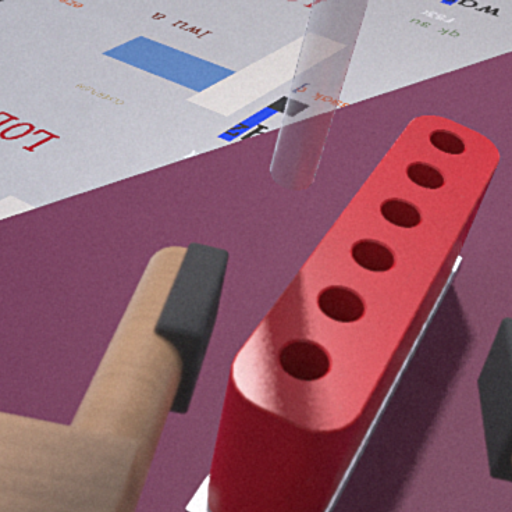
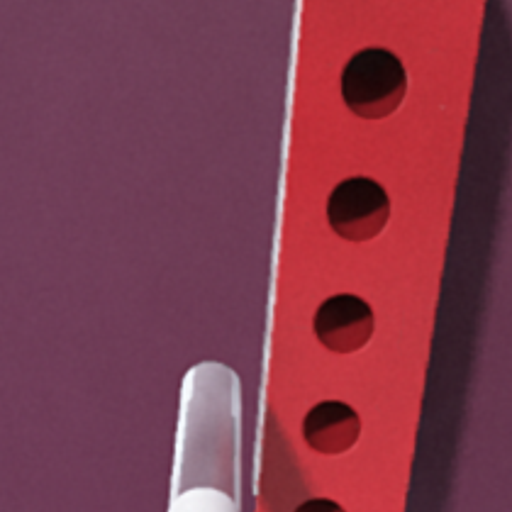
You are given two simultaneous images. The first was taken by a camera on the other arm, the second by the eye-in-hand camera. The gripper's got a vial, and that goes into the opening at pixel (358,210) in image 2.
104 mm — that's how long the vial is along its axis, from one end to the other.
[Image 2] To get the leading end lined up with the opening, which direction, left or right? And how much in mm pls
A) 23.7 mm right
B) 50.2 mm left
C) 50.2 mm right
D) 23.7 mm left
A
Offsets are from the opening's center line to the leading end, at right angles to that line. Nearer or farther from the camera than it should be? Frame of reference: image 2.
farther
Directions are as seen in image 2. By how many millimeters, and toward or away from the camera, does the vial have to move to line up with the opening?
27.2 mm toward the camera.
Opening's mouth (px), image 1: (401, 212)
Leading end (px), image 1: (291, 176)
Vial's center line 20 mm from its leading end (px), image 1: (311, 105)
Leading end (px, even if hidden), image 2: (211, 388)
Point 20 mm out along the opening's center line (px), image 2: (362, 242)
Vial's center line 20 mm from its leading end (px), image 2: (209, 433)
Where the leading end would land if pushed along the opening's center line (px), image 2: (218, 353)
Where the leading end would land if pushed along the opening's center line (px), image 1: (278, 233)
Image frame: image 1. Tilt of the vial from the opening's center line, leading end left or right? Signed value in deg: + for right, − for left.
-2
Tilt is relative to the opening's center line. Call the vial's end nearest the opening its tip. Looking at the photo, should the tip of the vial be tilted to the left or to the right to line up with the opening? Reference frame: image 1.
To the right.
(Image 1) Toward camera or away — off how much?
22.2 mm toward the camera.
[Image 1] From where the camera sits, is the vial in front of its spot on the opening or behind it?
in front
